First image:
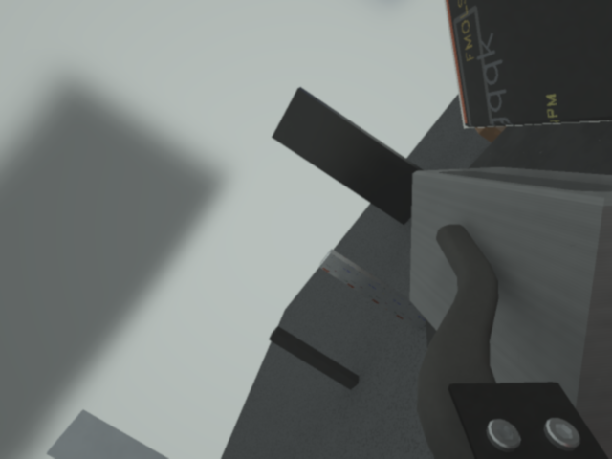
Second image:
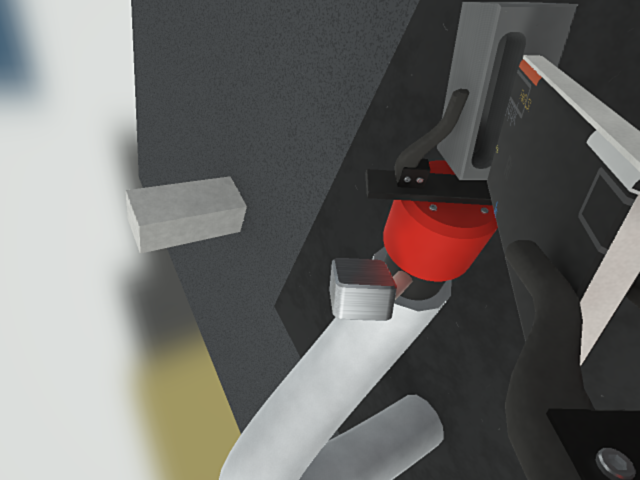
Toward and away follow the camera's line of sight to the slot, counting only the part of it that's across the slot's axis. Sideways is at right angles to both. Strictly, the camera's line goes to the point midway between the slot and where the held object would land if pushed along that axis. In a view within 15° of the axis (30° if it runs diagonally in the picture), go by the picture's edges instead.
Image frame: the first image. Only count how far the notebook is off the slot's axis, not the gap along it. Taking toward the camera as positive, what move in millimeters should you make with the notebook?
-2.9 mm
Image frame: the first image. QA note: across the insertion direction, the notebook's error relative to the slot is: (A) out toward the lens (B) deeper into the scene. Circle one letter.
A
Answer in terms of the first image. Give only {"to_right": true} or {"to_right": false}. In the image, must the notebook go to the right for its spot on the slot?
{"to_right": false}
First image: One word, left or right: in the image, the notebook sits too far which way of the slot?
right
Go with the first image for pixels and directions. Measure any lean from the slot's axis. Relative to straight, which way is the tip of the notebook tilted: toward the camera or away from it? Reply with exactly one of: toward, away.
away
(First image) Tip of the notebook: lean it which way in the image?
Left
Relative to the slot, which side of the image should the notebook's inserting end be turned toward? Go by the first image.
Left
